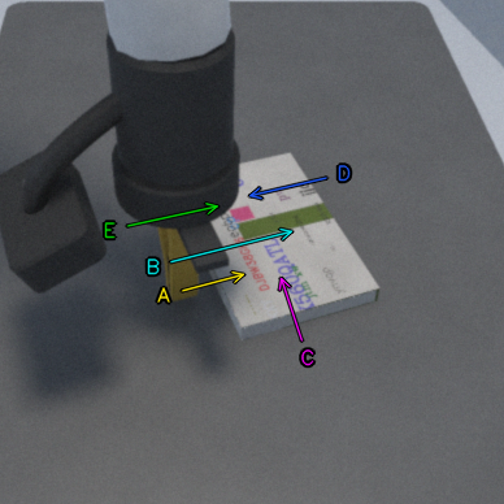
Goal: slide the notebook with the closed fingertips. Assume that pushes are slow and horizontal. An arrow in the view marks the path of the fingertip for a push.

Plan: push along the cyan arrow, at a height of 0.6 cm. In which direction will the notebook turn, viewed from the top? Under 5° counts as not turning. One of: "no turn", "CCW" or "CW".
no turn
